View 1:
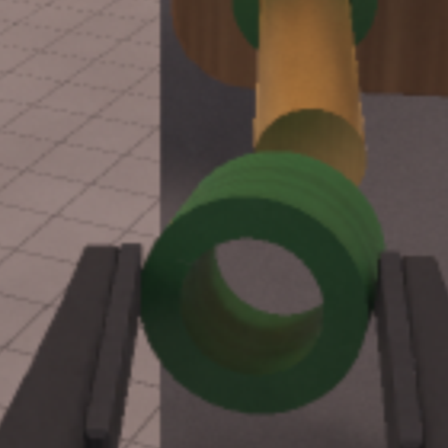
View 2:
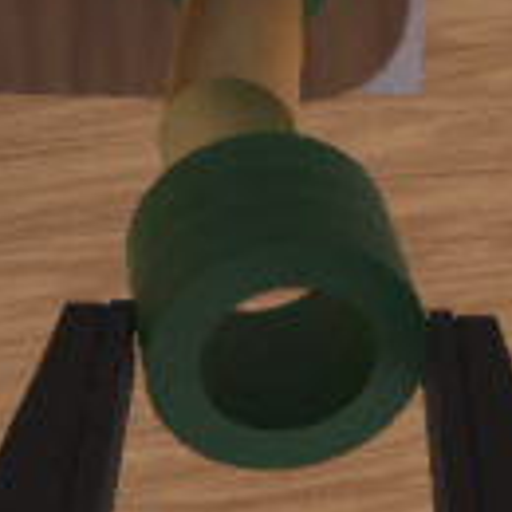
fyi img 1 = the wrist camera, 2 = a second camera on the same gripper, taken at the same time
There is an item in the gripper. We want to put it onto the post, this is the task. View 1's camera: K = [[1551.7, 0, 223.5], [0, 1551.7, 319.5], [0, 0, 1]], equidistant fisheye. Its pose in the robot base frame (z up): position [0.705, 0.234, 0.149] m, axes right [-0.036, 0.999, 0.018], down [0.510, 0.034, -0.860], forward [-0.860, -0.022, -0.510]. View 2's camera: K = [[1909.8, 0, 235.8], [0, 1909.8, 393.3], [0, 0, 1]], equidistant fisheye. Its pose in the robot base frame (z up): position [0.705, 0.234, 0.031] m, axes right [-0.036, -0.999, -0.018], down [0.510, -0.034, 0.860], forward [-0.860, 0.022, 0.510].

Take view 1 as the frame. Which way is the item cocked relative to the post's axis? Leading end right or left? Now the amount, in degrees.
Right, 10 deg
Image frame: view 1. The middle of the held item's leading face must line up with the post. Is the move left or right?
Right
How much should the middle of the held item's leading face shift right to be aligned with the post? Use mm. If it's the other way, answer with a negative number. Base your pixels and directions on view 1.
2.7
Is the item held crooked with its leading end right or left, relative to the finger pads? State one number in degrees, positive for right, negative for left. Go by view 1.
10
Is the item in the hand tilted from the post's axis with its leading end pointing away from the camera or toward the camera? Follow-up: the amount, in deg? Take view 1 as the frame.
Away, 9 deg
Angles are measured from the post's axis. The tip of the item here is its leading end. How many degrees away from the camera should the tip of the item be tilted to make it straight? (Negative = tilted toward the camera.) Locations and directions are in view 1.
-9°
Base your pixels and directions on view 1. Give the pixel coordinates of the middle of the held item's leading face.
(280, 252)
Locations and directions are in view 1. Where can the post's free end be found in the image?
(310, 160)
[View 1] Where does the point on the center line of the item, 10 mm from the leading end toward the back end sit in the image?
(258, 294)
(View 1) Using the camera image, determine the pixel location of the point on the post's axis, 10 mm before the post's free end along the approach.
(311, 208)
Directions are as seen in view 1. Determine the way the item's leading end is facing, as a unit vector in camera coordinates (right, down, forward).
[0.21, -0.37, 0.91]
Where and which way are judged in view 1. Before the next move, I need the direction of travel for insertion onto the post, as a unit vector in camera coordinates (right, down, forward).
[0.04, -0.51, 0.86]
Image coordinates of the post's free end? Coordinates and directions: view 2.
(228, 142)
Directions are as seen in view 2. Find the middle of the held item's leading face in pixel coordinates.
(257, 243)
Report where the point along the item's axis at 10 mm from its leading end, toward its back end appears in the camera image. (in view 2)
(280, 333)
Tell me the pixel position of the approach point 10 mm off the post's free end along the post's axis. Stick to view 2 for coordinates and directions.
(222, 198)
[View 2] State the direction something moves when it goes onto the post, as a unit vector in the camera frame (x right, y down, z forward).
[0.04, -0.51, 0.86]
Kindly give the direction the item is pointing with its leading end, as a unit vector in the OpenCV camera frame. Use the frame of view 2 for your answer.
[-0.14, -0.63, 0.77]
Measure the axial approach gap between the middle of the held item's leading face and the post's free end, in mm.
17.7 mm
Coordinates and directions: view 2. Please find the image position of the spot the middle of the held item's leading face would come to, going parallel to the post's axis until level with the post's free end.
(263, 139)
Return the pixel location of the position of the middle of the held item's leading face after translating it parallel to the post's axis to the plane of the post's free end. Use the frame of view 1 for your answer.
(281, 163)
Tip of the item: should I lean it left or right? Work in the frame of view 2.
Right.
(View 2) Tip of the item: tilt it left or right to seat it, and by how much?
Right by 10°
